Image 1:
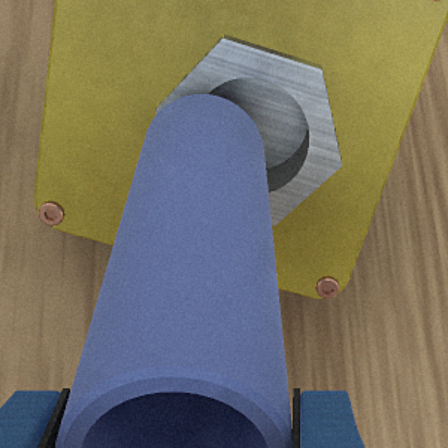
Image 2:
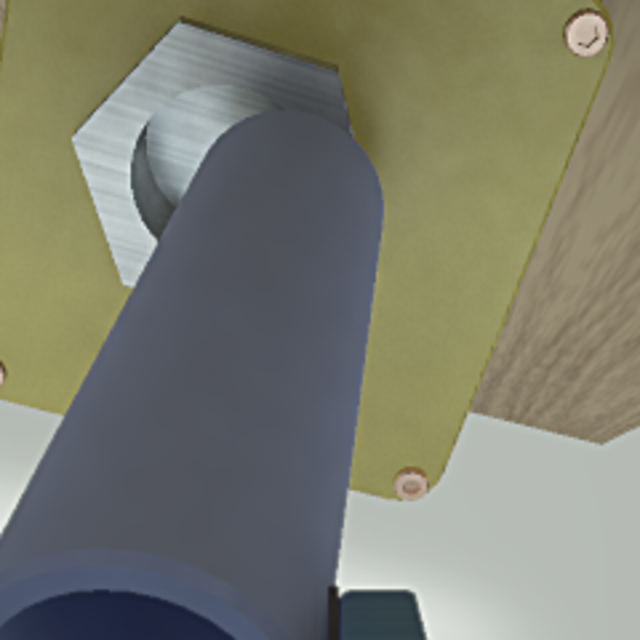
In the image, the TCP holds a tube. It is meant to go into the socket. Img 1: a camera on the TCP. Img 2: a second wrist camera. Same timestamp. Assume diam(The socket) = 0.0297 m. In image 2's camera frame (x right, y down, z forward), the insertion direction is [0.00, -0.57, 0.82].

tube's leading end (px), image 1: (204, 155)
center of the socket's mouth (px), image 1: (250, 138)
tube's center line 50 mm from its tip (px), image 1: (196, 245)
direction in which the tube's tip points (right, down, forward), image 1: [-0.07, -0.57, 0.82]
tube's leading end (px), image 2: (288, 208)
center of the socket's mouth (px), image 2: (225, 183)
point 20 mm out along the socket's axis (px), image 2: (214, 227)
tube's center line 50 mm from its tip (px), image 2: (241, 354)
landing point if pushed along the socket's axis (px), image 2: (290, 183)
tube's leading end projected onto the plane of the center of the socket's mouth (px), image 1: (209, 139)
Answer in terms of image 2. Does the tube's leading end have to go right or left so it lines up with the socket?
left
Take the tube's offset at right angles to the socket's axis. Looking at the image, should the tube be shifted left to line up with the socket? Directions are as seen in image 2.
Yes
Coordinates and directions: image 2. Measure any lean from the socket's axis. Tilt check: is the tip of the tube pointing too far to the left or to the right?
right
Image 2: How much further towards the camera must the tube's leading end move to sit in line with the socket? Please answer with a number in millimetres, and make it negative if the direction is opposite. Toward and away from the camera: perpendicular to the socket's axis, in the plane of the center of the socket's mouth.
-2
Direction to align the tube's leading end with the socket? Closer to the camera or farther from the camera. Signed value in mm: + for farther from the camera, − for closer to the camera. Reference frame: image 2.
2
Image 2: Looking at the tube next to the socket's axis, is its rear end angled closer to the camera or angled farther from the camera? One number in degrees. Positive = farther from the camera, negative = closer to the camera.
1.0
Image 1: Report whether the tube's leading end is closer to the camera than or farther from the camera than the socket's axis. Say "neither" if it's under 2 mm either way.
farther
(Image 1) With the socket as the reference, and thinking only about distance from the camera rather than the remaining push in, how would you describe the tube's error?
Further from the camera than the target
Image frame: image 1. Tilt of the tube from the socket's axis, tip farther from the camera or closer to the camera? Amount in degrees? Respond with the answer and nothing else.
farther, 1.3°
